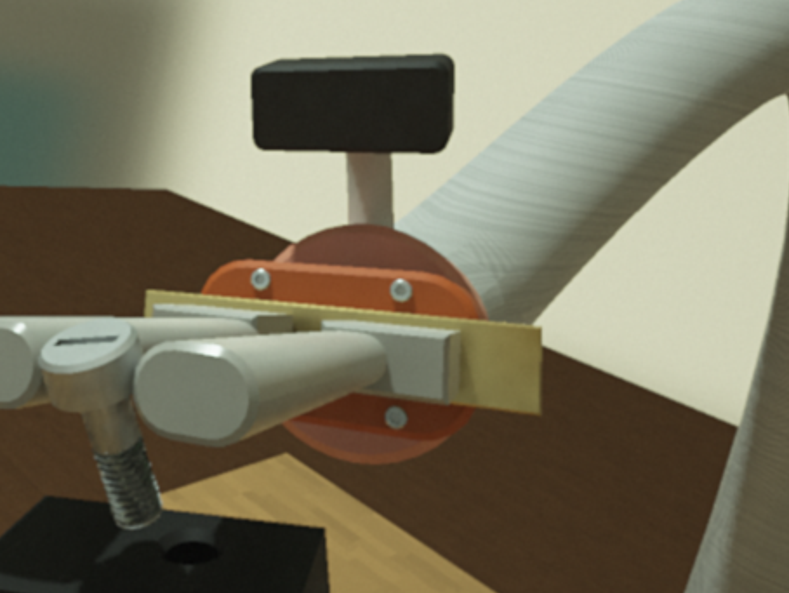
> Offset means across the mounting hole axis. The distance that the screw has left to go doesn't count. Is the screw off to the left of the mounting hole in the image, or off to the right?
It's off to the left.

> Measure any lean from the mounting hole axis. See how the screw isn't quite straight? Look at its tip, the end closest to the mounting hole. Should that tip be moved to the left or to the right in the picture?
Left

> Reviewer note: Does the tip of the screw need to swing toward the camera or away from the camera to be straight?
The tip needs to swing 11° toward the camera.
